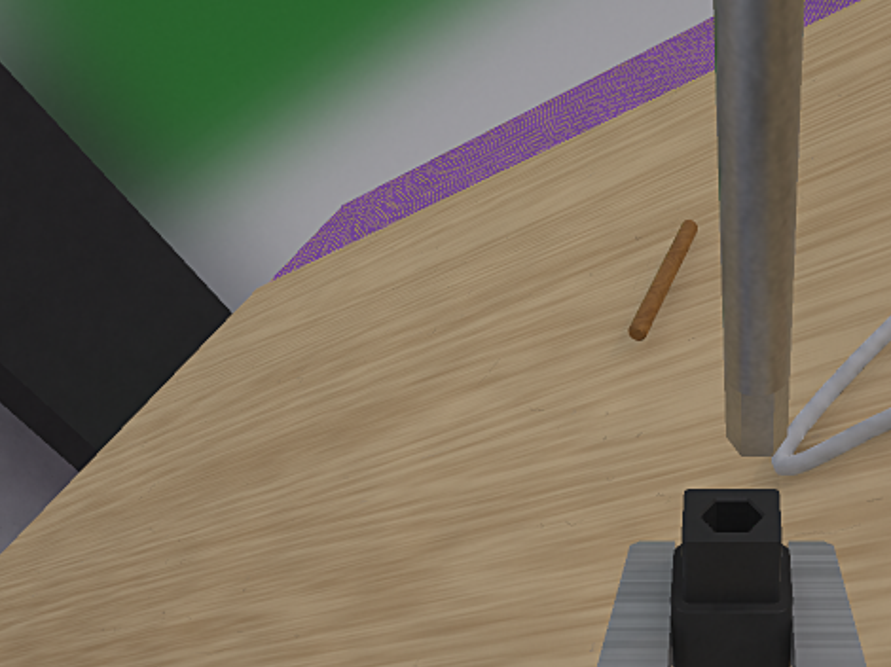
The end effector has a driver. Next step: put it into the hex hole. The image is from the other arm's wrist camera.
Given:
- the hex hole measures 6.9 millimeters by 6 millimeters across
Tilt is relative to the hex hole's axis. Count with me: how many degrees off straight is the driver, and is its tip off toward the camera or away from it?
16 degrees, away from the camera.

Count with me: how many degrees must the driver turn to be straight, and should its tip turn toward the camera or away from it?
16 degrees, toward the camera.

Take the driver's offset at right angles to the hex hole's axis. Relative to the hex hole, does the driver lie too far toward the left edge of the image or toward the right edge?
It lies too far toward the right edge.

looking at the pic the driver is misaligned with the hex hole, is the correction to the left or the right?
to the left
